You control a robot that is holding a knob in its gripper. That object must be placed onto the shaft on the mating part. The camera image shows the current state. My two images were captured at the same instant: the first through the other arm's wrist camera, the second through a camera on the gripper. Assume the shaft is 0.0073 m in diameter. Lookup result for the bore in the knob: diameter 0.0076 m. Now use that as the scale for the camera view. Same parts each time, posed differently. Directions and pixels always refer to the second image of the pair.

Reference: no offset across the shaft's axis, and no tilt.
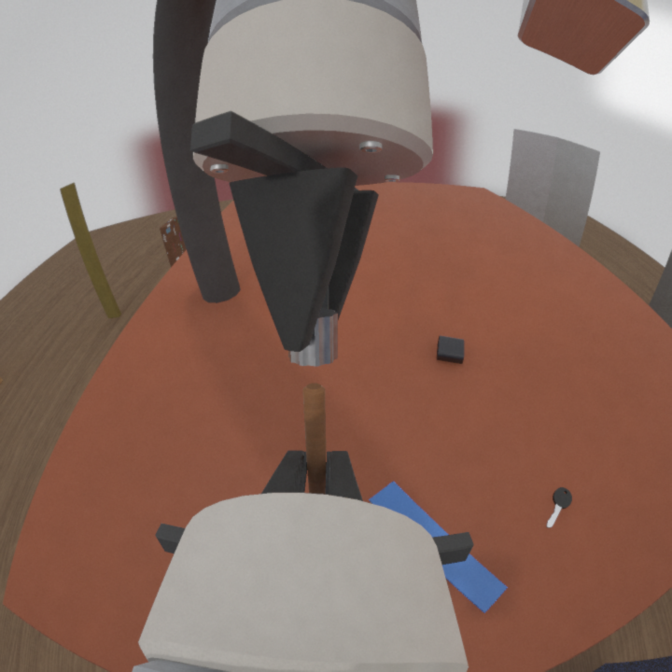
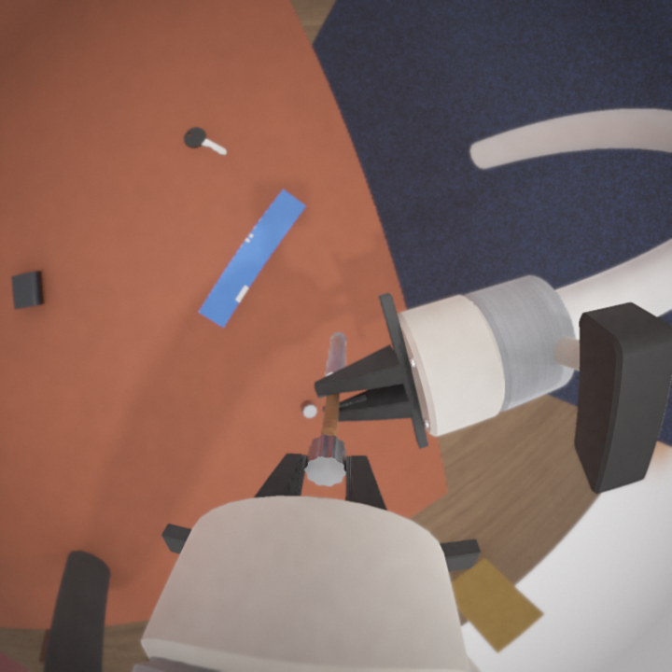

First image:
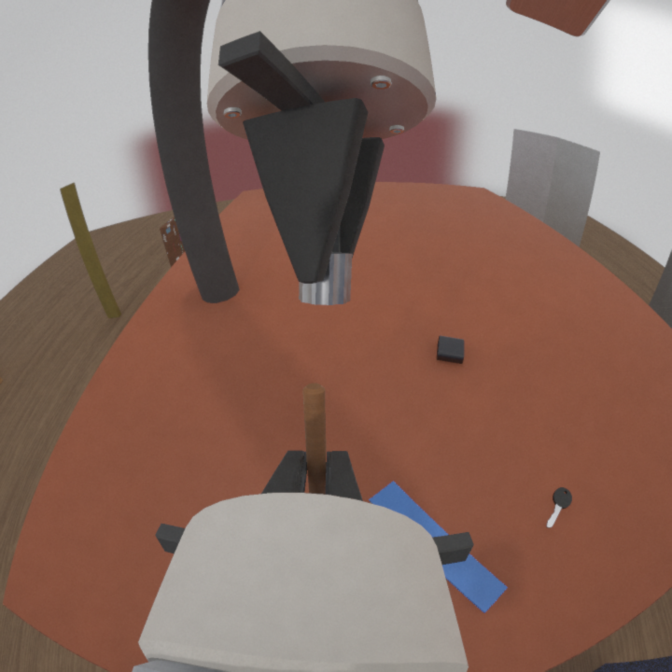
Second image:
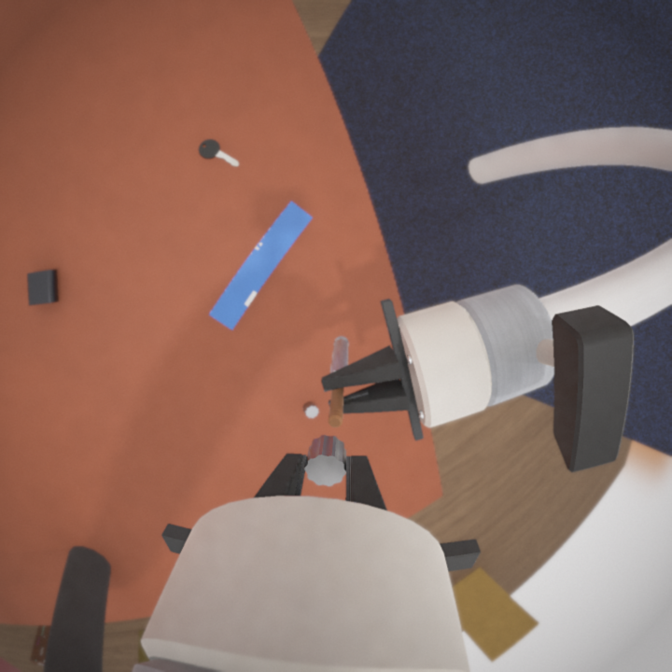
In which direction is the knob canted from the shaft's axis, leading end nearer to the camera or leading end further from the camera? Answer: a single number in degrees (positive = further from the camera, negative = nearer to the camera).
2
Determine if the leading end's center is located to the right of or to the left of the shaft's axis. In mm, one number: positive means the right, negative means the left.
-2
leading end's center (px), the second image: [327, 450]
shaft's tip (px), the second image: [335, 422]
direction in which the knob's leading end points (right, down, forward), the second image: [0.04, -0.23, 0.97]
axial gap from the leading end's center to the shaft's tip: 28 mm

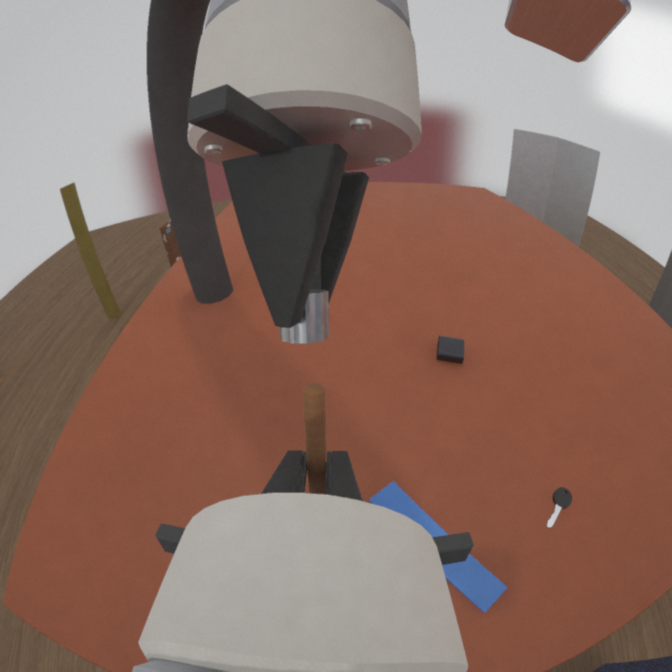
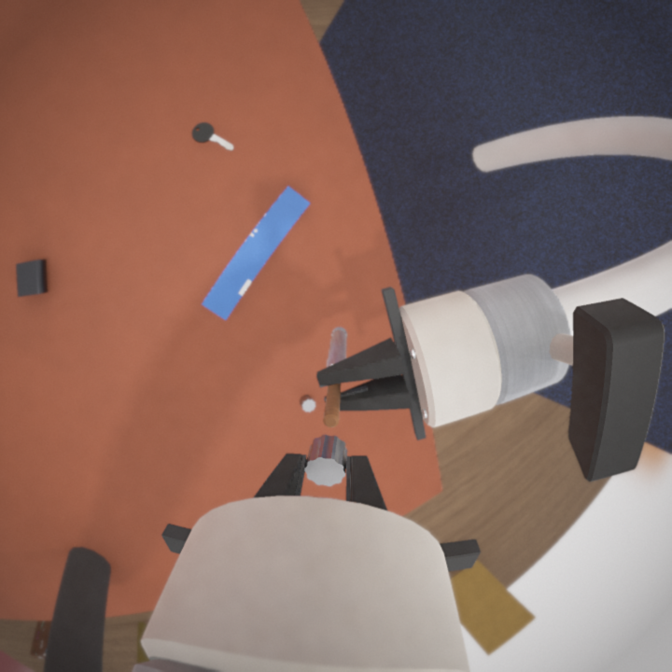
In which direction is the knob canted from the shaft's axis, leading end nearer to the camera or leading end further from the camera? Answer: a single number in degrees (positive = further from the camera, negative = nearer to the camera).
-2
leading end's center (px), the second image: [328, 449]
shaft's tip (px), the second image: [330, 422]
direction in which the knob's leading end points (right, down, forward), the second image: [0.08, -0.32, 0.94]
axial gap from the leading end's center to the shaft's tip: 16 mm
